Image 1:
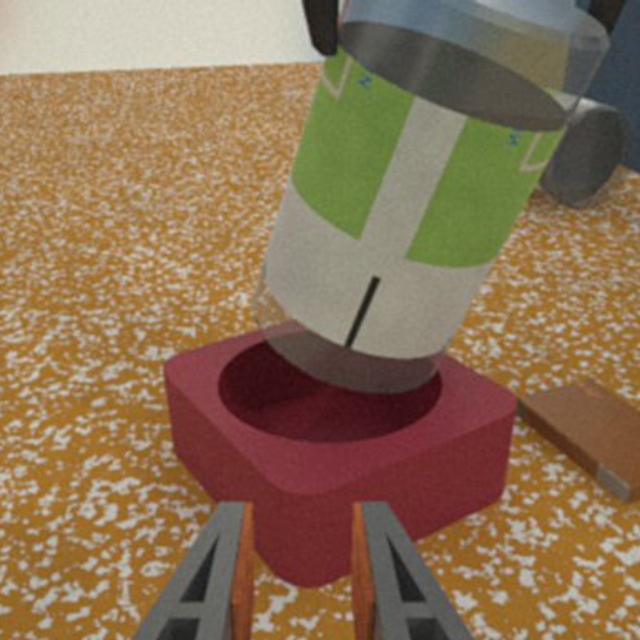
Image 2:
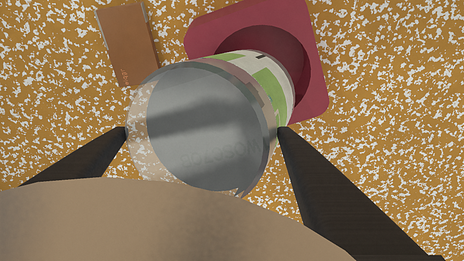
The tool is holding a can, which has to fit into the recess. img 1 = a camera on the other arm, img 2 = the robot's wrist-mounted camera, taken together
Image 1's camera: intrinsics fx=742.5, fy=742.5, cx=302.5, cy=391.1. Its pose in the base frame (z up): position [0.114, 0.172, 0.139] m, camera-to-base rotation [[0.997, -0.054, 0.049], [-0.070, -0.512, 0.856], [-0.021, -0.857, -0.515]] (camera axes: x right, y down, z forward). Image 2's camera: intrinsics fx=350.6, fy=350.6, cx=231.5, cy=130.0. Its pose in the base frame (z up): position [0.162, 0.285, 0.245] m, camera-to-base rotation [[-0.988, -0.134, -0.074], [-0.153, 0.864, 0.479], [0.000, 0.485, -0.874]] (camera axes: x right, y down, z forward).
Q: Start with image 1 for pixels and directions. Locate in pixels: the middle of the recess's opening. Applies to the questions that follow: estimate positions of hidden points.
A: (329, 378)
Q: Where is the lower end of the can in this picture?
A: (345, 330)
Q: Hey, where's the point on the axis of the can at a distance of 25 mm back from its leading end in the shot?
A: (374, 260)
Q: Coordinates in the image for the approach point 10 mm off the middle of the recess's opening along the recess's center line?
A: (329, 348)
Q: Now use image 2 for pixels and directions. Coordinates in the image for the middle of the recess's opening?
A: (259, 76)
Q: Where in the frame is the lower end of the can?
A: (248, 96)
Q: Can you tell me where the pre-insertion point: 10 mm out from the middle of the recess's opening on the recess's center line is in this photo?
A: (260, 82)
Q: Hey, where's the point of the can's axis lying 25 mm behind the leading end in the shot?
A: (238, 104)
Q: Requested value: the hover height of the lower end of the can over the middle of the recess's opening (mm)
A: 10
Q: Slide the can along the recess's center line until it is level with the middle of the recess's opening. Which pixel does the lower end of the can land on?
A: (247, 90)
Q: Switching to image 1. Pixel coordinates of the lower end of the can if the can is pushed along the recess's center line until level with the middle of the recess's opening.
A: (344, 360)
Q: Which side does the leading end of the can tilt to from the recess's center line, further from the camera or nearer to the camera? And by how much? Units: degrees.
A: 9 degrees further
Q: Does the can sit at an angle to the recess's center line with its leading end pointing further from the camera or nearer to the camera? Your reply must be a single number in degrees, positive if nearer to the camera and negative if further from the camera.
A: -9
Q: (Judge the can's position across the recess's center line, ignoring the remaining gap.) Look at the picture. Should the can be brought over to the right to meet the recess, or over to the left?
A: left
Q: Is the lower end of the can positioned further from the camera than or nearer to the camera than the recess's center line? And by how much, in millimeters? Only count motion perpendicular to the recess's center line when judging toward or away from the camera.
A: 11 mm further
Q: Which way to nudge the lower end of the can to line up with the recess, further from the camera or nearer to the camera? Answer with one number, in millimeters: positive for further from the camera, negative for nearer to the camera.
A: -11
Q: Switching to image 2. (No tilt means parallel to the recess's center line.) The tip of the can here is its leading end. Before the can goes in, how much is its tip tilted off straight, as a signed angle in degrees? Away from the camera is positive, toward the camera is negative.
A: +16°
